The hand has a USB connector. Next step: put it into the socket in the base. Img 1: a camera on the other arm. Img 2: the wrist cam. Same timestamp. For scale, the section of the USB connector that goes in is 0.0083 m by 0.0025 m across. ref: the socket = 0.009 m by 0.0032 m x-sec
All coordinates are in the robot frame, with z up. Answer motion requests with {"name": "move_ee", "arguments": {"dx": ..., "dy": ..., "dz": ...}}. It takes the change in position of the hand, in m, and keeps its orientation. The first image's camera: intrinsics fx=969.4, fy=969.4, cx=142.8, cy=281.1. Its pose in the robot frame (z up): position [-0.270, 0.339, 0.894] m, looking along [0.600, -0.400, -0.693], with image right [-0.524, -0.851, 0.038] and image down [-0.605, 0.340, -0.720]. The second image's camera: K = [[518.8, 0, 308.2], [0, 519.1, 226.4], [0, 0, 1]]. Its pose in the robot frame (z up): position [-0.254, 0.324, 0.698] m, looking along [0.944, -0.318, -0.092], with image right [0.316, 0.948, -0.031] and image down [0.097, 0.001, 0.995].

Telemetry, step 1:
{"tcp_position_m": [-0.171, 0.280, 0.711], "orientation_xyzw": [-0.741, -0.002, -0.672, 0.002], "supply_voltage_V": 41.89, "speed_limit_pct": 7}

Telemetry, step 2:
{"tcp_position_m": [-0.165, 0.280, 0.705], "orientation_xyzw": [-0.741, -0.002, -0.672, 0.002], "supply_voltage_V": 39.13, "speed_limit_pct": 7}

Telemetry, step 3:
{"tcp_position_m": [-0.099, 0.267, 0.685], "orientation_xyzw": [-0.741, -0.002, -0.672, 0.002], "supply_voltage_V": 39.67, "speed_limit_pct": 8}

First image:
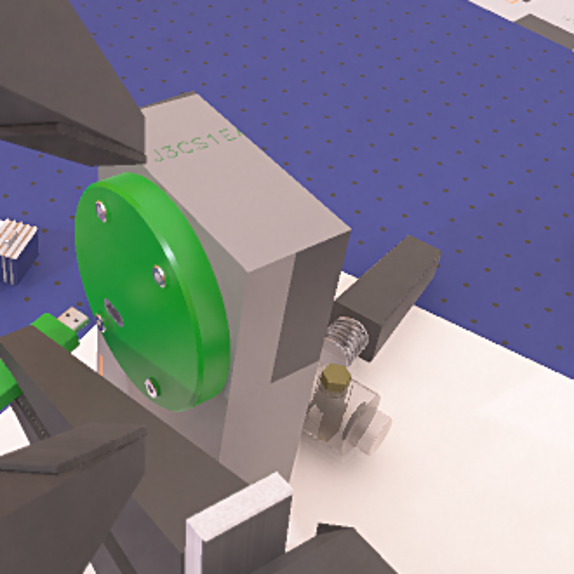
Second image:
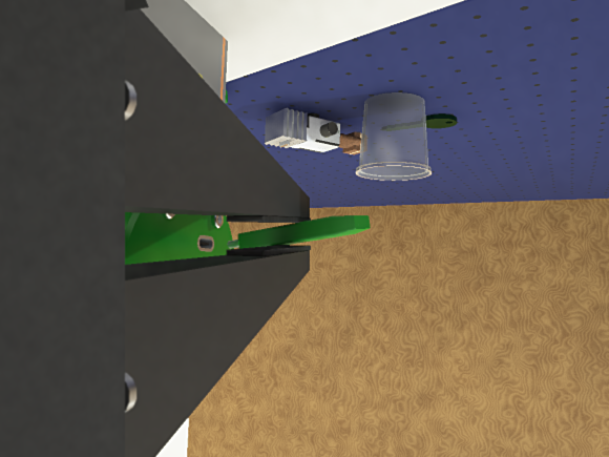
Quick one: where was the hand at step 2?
[-0.165, 0.280, 0.705]
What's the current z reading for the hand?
0.685
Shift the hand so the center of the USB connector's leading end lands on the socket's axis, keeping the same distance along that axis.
{"name": "move_ee", "arguments": {"dx": -0.004, "dy": 0.000, "dz": 0.000}}
